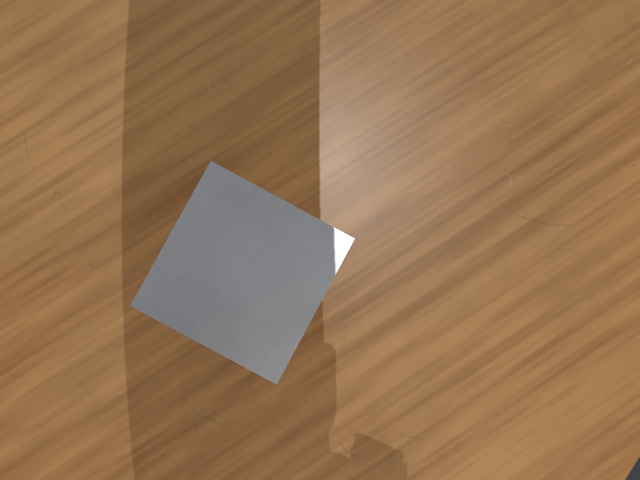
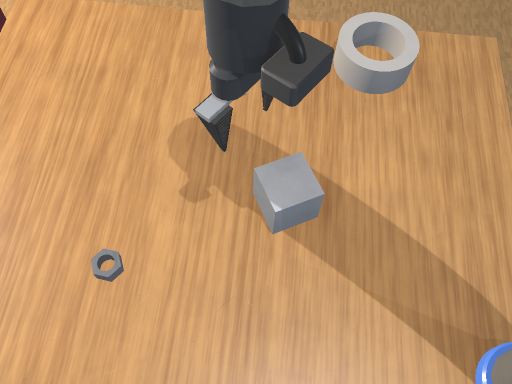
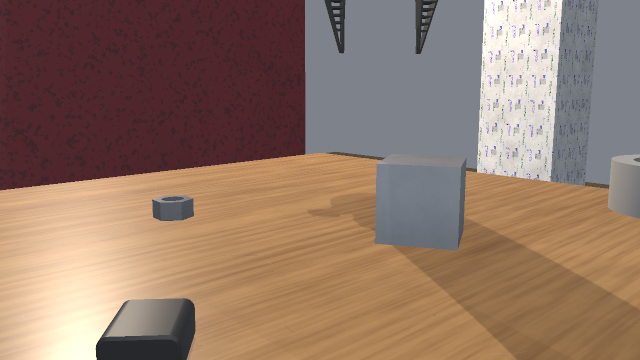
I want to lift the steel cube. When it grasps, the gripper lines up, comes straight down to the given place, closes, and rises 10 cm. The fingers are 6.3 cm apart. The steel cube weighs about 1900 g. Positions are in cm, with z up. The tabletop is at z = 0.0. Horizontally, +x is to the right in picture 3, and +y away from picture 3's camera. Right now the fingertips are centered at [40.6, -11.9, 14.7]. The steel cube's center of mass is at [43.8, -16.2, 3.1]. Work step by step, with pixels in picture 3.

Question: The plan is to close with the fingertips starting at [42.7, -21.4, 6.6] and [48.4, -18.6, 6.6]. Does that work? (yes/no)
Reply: Open fingertips: [421, 165] and [490, 160]
Their height above the table: 6.6 cm
Way in: clear.
Between the pads: nothing. They close 0.3 cm short of it.
Answer: no
